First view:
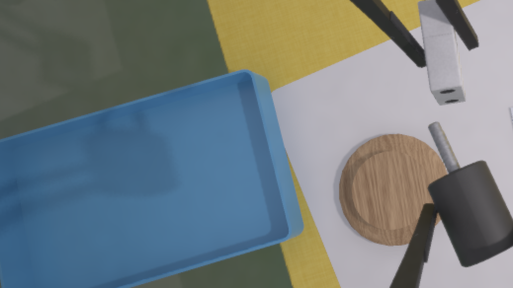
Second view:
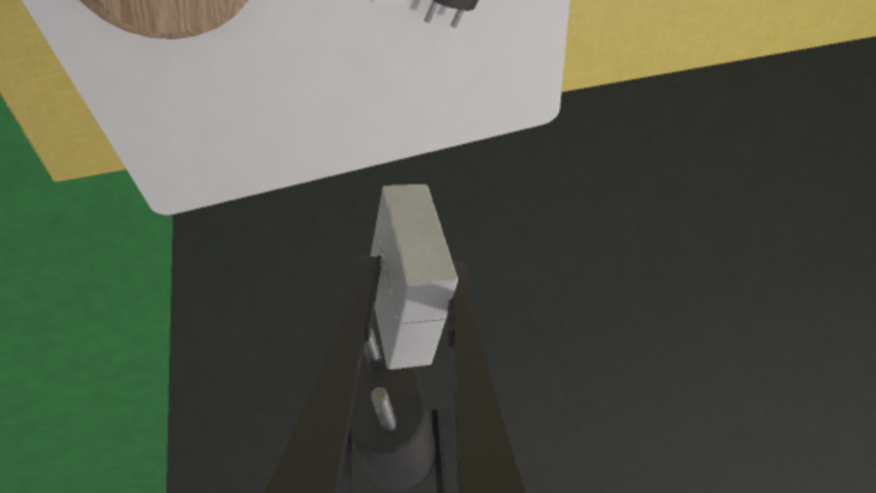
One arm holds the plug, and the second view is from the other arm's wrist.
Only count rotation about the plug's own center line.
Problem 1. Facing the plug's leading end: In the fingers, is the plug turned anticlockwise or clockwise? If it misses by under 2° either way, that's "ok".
ok
